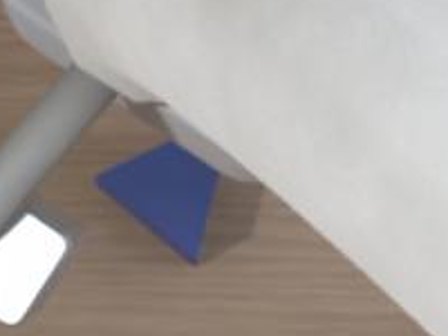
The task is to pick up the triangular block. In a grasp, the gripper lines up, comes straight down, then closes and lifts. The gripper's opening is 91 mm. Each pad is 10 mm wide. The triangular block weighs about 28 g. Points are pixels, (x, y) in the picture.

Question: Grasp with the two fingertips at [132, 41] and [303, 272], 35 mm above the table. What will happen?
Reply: A finger catches its edge, and pushes it aside.
